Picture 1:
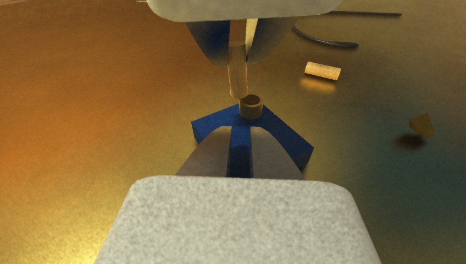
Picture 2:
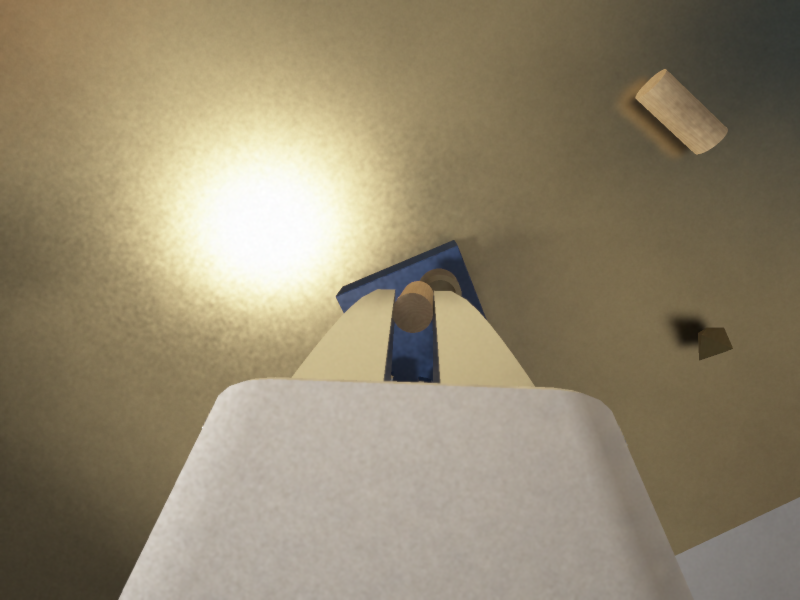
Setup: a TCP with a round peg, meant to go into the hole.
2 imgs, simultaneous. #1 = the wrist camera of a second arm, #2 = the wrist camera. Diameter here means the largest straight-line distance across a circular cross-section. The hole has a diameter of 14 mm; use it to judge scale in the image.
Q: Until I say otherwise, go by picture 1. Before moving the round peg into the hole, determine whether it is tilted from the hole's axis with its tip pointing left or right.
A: right
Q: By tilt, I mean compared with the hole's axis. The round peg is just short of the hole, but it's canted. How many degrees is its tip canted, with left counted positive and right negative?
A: -5°
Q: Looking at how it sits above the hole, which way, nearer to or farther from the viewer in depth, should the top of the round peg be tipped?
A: Toward the viewer
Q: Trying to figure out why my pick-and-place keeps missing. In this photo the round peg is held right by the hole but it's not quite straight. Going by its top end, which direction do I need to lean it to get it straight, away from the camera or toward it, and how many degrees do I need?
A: Toward the camera, 8°
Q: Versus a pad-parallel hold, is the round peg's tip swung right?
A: yes
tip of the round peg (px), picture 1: [239, 94]
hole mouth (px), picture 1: [251, 99]
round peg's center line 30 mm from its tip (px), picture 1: [236, 53]
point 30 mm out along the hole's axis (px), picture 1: [253, 62]
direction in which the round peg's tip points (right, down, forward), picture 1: [0.08, 0.80, 0.60]
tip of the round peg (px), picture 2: [418, 296]
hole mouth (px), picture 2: [439, 295]
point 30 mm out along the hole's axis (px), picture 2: [444, 320]
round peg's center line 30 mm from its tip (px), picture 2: [413, 309]
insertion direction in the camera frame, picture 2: [0.04, -0.30, 0.95]
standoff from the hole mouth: 5 mm
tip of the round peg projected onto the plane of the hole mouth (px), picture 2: [418, 293]
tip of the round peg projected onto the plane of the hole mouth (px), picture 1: [239, 99]
